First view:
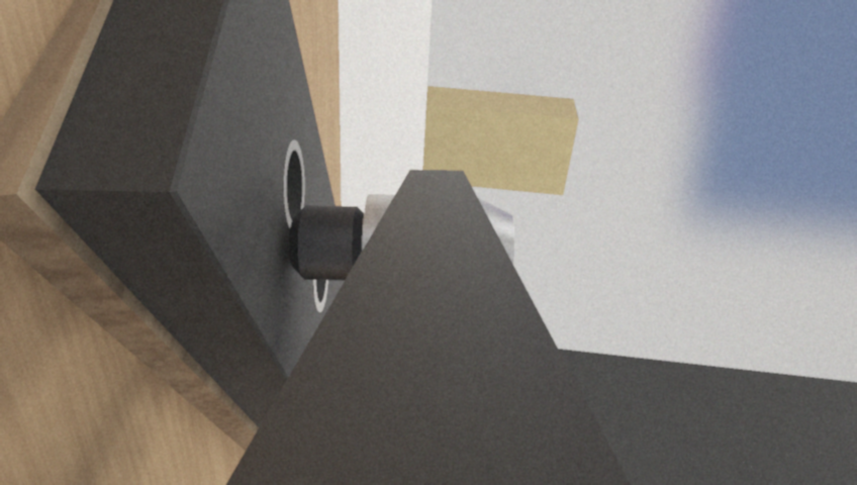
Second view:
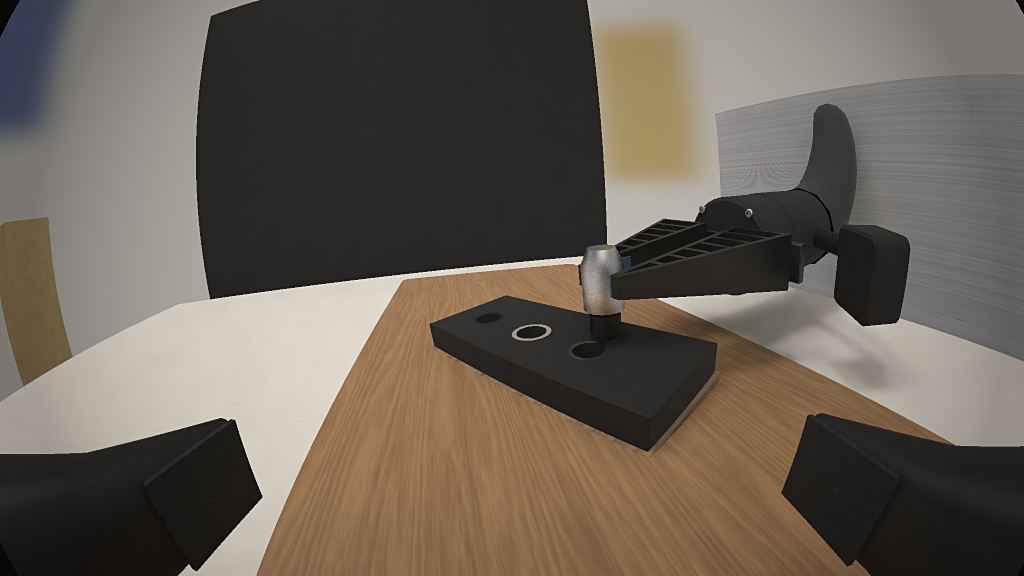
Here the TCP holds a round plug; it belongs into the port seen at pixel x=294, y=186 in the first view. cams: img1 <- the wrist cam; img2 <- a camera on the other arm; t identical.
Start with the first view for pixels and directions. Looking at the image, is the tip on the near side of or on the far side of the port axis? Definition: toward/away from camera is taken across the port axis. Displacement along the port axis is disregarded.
Near side
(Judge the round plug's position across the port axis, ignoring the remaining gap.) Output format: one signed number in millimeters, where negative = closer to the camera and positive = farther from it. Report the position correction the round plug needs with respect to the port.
7.1
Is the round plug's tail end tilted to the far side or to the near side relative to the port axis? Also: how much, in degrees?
0 deg
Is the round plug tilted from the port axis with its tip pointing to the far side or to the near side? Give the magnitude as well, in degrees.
0 deg
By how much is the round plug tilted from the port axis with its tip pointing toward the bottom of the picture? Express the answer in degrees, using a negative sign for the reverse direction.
0
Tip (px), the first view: [295, 242]
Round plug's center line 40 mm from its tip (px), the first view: [504, 246]
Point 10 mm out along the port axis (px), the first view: [344, 187]
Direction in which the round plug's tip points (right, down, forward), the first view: [-1.00, -0.02, 0.01]
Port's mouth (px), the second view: [588, 350]
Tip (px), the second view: [606, 335]
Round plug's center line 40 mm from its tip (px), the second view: [601, 250]
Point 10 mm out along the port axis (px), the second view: [587, 329]
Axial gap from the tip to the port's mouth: 1.8 mm
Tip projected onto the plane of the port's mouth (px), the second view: [606, 339]
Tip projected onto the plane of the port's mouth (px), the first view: [285, 242]
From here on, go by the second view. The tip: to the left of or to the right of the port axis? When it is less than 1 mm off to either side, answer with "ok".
Right
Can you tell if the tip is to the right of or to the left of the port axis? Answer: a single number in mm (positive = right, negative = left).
8.2
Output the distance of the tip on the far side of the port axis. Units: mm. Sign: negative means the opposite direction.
10.2
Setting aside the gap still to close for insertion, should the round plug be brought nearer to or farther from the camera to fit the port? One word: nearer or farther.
nearer
